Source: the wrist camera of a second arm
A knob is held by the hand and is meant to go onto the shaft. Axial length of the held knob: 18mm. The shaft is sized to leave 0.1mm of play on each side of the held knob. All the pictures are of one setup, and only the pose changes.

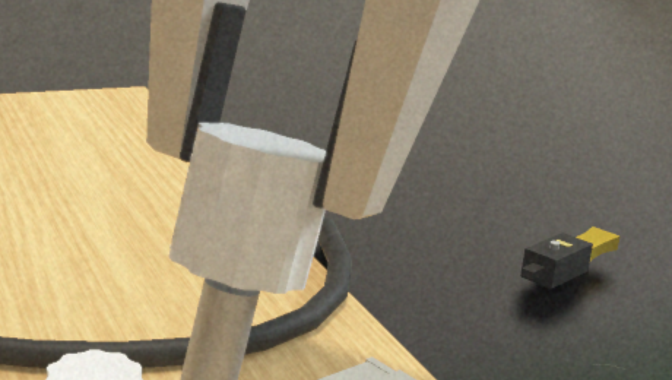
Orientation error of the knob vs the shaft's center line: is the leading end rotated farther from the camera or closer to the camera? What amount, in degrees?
0 deg
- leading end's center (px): [236, 267]
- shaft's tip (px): [232, 285]

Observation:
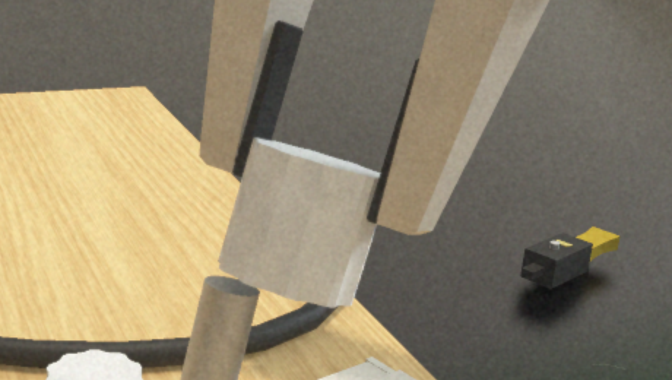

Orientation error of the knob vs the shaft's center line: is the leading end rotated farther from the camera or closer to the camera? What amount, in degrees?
closer, 5 deg
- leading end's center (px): [284, 283]
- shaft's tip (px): [232, 285]

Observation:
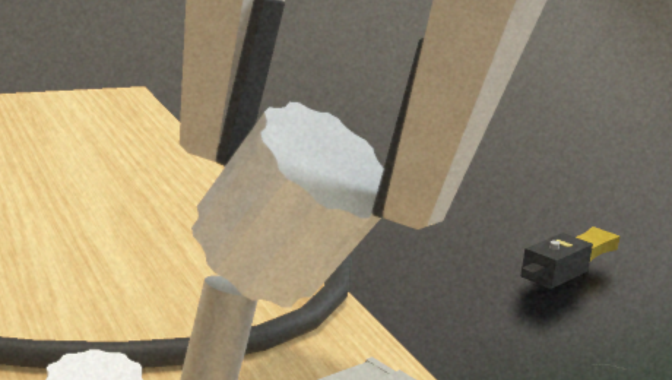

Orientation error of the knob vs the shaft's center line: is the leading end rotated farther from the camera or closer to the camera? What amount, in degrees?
farther, 25 deg
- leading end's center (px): [255, 249]
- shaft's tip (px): [232, 285]

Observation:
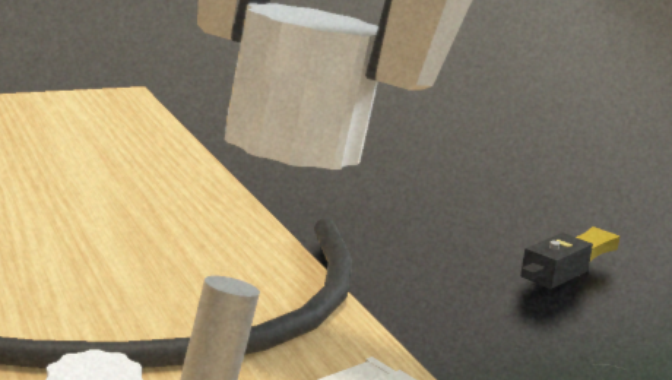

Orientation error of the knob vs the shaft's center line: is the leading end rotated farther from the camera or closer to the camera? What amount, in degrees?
farther, 6 deg
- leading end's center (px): [291, 146]
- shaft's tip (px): [232, 285]

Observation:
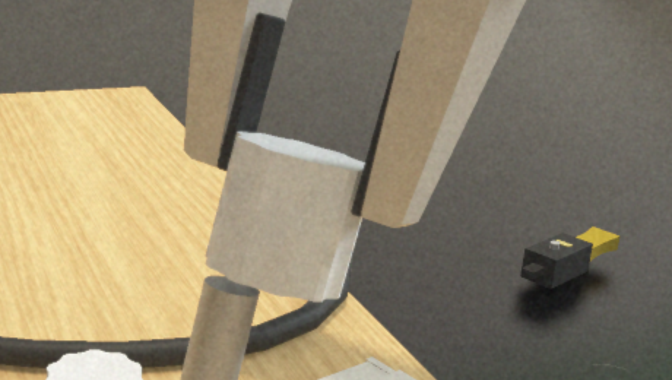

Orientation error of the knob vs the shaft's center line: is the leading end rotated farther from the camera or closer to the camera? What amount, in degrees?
closer, 2 deg
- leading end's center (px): [271, 276]
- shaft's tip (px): [232, 285]

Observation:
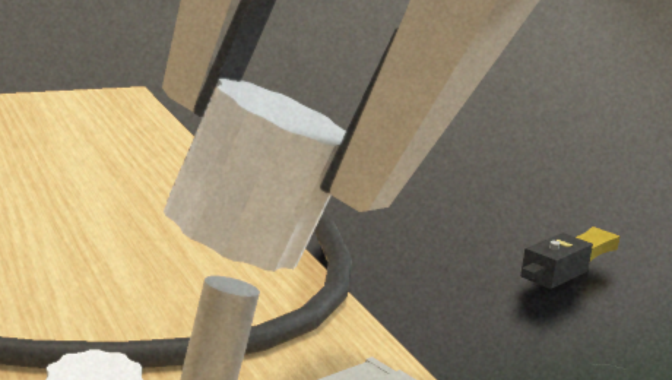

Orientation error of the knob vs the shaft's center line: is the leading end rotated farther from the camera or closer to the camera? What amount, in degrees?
farther, 5 deg
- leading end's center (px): [230, 233]
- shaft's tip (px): [232, 285]
